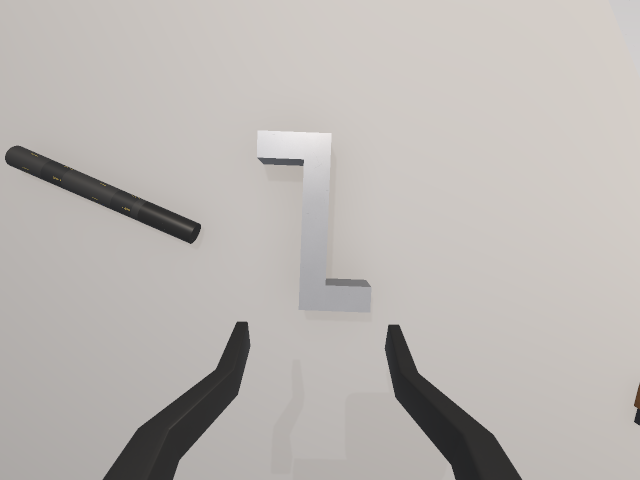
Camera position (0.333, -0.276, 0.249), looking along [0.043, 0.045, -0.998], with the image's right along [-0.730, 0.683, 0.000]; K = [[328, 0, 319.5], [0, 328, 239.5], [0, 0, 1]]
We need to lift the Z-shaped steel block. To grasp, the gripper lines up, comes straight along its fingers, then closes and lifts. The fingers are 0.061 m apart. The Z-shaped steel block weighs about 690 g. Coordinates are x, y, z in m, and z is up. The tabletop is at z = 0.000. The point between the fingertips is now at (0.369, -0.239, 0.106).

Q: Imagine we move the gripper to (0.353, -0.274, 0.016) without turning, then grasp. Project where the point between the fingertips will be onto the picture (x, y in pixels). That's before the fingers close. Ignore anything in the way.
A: (301, 240)

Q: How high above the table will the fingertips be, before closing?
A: 0.016 m

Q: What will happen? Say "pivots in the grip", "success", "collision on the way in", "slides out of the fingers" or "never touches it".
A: success

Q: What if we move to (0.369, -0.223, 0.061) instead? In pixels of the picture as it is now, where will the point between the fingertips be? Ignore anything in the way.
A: (337, 327)

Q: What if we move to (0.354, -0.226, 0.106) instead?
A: (361, 333)
